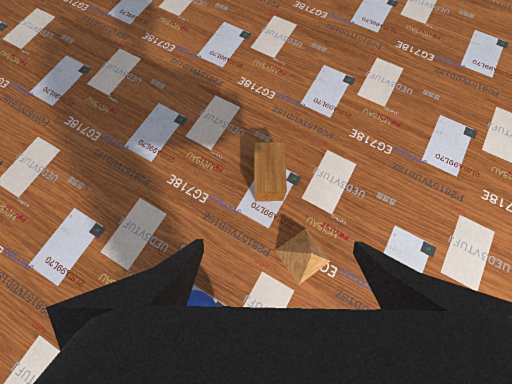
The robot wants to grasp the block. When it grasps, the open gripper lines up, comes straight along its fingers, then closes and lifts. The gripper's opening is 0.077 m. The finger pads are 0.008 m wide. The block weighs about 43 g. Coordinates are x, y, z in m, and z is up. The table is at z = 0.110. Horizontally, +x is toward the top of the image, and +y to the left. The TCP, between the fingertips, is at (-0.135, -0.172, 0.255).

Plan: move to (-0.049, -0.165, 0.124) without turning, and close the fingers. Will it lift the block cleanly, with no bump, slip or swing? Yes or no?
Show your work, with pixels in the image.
Open fingertips: (227, 177) and (295, 177)
Their height above the table: 0.014 m
Way in: clear.
The fingers overlap it by 0.034 m from their tips.
Width at the pads: 0.033 m
Once gripped, the pads press on it head-on.
Weight: about 43 g
Center of mass: (269, 173)
The pads can hold that.
Answer: Yes

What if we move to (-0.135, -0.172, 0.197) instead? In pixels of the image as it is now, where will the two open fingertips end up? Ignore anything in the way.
(220, 250) and (324, 252)

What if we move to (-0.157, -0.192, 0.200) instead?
(247, 282) and (356, 284)

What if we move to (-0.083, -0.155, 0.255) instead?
(180, 154) and (314, 155)

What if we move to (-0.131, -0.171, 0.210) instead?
(217, 244) and (327, 246)
